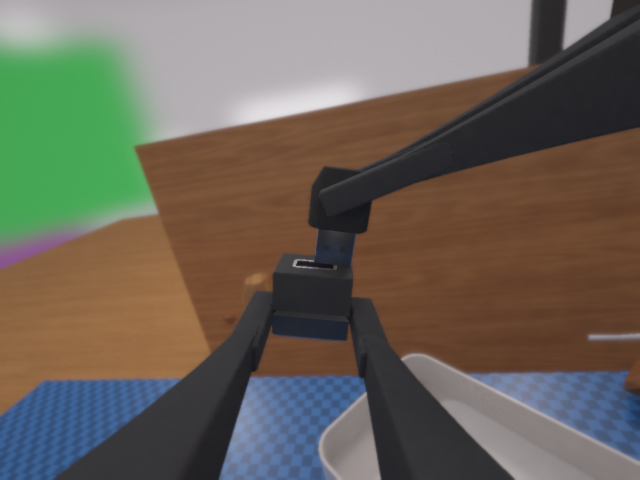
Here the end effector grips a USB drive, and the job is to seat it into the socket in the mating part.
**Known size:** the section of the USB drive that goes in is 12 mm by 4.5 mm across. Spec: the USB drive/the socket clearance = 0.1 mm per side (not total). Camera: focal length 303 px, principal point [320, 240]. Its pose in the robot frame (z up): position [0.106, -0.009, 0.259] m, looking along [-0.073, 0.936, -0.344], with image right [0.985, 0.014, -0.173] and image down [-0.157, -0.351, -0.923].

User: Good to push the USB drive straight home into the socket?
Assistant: No. Swing the USB drive's back end 3.0 degrees left, pivoting on its tip. Shift the USB drive 5.6 mm left. Then slide it straight in.
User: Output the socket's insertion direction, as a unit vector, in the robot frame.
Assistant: [-0.23, -0.04, -0.97]
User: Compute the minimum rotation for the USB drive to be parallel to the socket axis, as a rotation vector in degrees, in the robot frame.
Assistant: [0, -3, 0]
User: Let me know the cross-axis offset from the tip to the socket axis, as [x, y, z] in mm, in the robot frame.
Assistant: [-5.5, 0.2, 1.3]
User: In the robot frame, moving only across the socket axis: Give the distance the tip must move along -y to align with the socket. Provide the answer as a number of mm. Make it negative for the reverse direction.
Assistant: -0.2
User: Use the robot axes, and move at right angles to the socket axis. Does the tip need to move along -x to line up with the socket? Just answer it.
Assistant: Yes
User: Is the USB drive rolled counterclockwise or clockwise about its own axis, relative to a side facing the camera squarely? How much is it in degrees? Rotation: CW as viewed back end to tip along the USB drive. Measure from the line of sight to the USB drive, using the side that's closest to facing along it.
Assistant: 1.3 degrees counterclockwise
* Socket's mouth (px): [315, 264]
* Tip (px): [332, 262]
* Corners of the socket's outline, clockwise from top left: [297, 260], [333, 263], [333, 269], [295, 265]
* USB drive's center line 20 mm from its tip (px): [340, 202]
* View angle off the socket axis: 66.8 degrees
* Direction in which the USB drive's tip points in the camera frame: [-0.11, 0.94, 0.32]
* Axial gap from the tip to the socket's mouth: 1.2 mm
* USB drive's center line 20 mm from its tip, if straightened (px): [337, 202]
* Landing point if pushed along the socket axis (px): [332, 265]
